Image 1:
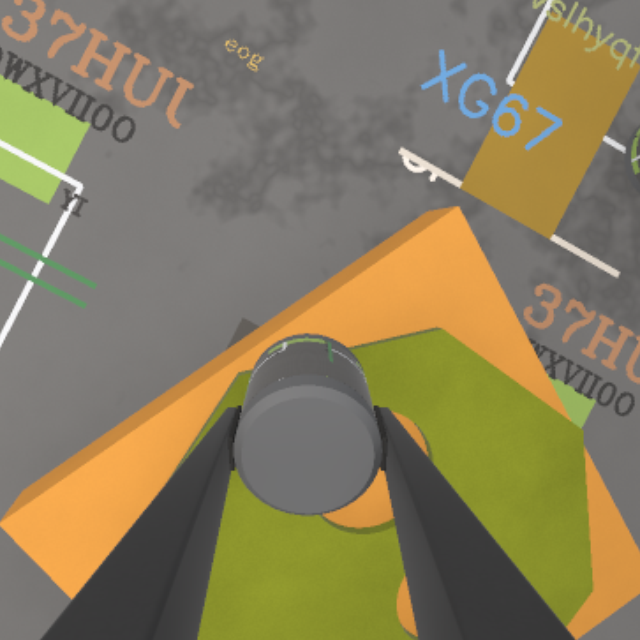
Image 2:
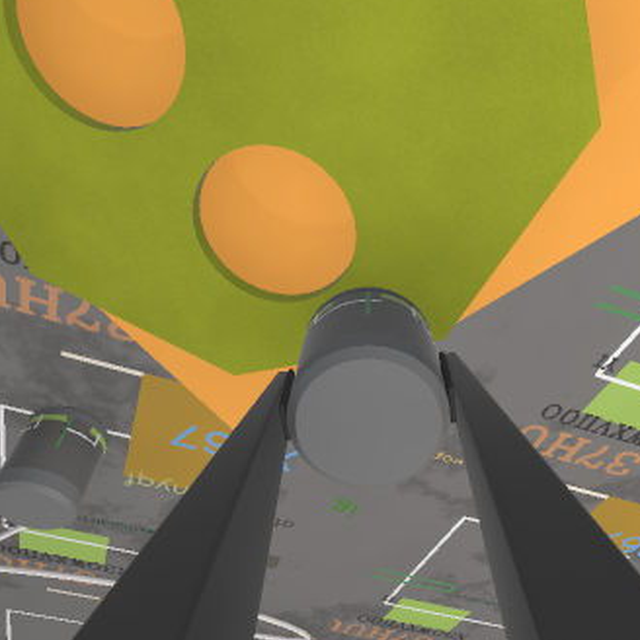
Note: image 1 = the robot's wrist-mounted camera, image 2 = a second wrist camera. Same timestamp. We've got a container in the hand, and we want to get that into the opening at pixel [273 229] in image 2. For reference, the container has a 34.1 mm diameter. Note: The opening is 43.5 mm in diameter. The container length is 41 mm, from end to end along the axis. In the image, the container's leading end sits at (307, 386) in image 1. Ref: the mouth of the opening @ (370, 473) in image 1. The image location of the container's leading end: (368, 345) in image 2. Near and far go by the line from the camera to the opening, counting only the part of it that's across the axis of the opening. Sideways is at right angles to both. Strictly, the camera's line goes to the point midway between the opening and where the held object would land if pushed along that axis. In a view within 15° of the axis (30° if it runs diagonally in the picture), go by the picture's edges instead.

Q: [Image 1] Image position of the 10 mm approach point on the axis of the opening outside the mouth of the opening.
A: (380, 485)
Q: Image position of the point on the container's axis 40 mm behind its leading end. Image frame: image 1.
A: (307, 455)
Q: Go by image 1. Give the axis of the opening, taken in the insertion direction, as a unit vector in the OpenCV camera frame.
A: [-0.19, -0.22, 0.96]
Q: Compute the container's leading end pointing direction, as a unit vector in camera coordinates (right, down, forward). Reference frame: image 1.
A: [0.00, -0.37, 0.93]
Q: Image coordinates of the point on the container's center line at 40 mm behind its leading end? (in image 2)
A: (368, 421)
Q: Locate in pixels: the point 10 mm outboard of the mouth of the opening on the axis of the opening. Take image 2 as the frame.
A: (260, 245)
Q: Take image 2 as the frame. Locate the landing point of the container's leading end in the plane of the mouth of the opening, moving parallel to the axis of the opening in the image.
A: (372, 331)
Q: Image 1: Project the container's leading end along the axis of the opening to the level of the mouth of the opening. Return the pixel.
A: (303, 381)
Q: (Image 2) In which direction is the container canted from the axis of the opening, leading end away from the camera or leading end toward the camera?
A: away
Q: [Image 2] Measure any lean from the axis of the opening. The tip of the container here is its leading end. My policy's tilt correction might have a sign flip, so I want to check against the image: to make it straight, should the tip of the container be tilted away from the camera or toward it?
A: The tip should be tilted toward the camera.
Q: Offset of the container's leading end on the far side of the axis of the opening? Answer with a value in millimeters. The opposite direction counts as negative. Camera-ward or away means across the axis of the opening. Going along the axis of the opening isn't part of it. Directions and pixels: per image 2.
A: +15
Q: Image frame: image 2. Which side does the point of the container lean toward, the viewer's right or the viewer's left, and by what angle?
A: The viewer's left, 4°
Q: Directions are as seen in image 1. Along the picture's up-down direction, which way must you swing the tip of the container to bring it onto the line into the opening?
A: Downward
